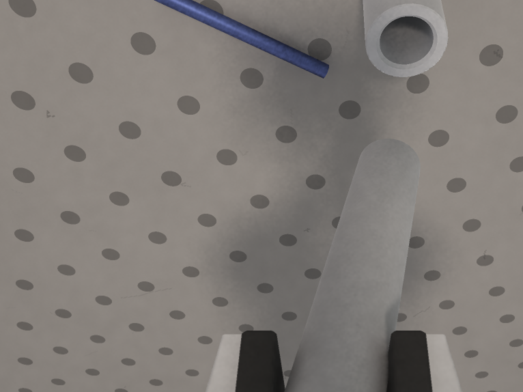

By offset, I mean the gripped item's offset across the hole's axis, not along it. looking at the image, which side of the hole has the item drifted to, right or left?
left
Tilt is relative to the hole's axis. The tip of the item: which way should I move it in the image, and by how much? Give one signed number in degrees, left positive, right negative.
9°
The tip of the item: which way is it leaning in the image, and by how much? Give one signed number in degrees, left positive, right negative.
-9°
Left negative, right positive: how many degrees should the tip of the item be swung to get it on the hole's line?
-9°
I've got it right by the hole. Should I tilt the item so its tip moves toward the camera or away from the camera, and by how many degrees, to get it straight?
Tip toward the camera, 15°
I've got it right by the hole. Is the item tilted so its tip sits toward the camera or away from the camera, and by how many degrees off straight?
Tip away from the camera, 15°
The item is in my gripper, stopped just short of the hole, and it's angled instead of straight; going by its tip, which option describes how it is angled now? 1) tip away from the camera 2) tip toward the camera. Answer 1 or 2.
1
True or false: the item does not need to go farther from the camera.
True
